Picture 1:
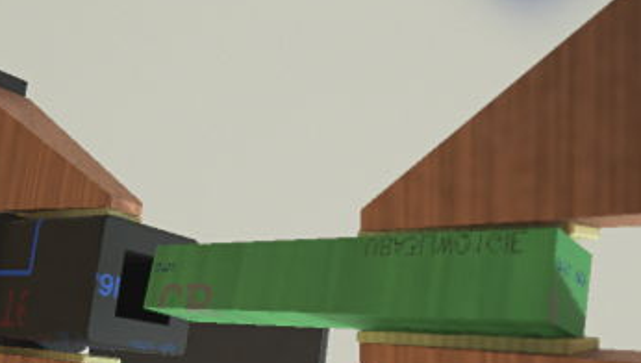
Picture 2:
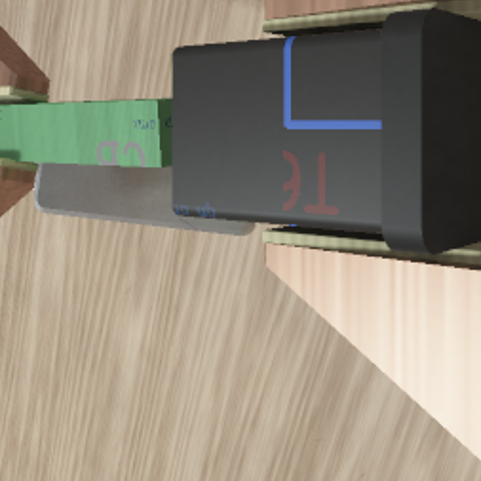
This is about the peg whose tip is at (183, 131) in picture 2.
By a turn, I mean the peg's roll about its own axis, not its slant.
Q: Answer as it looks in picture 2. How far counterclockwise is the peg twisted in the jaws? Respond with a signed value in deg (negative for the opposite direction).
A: 14

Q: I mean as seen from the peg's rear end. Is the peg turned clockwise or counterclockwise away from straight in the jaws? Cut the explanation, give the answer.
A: clockwise
